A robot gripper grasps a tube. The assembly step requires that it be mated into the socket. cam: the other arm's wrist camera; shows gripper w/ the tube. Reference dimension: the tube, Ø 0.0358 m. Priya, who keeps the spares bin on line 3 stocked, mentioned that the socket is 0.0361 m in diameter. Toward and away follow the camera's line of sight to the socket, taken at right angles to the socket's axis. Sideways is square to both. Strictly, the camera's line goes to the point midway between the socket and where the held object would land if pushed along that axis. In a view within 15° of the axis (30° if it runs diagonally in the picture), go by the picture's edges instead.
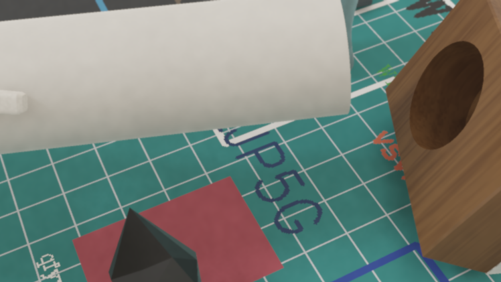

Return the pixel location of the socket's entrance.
[444, 95]
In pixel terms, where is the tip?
[340, 52]
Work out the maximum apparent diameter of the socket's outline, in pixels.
115
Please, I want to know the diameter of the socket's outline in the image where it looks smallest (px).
63
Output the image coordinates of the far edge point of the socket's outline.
[417, 84]
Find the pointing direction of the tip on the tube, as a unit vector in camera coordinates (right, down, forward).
[0.99, -0.13, 0.09]
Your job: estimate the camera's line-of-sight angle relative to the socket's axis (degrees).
56
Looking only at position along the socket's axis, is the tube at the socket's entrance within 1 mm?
no
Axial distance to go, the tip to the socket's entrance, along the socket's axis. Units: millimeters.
38 mm
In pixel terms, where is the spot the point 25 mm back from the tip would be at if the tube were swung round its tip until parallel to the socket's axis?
[263, 21]
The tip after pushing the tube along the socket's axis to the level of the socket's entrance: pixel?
[442, 94]
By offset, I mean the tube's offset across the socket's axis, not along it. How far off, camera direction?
1 mm too far from the camera.
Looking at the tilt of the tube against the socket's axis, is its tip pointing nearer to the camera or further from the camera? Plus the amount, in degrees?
16° nearer
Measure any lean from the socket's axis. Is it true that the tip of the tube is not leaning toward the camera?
No
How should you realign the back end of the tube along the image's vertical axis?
Tilt it up
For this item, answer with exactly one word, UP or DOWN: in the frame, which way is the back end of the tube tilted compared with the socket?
DOWN
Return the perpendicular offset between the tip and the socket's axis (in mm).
1
